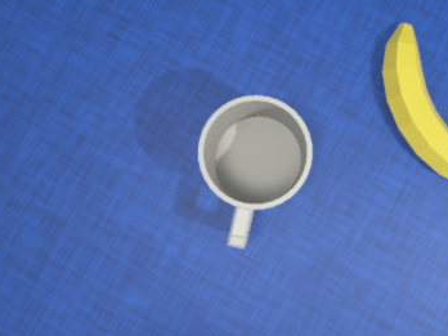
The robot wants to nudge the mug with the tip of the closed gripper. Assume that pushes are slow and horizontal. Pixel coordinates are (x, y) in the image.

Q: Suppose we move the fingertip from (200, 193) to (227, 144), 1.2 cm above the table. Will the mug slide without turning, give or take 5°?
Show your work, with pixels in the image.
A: In the image, it goes mostly up.
The center of mass is at (255, 164).
The push's line passes left of the center of mass.
Pushing up, left of the center of mass, turns it clockwise.
Answer: No
